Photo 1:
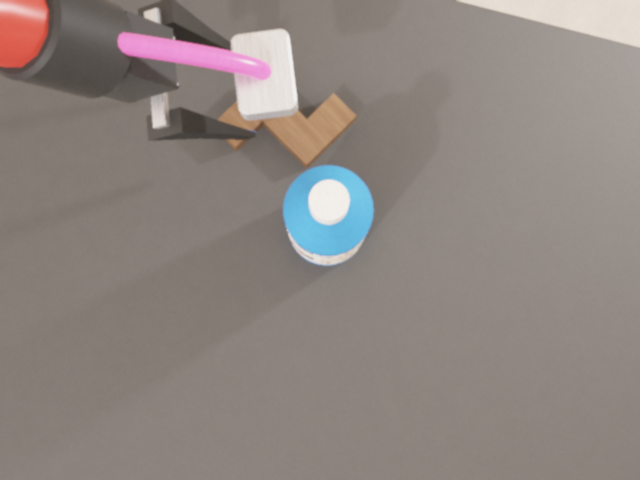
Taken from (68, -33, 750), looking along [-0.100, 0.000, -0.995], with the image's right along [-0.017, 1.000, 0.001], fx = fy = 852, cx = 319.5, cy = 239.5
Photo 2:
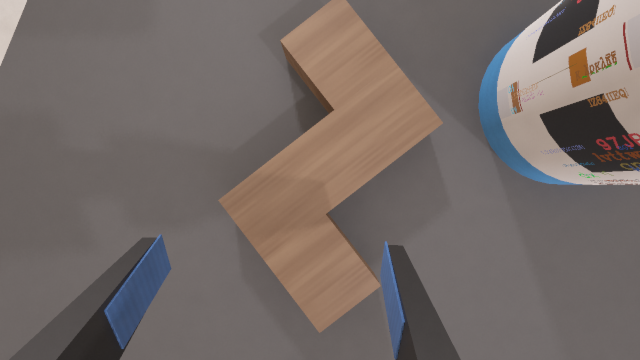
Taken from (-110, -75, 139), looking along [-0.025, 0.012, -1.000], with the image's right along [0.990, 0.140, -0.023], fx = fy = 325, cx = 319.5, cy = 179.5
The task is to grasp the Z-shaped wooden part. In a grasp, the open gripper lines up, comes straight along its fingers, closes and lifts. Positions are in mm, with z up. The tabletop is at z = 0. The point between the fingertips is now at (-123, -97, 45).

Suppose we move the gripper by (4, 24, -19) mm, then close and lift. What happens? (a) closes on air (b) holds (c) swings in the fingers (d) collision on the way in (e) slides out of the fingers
a
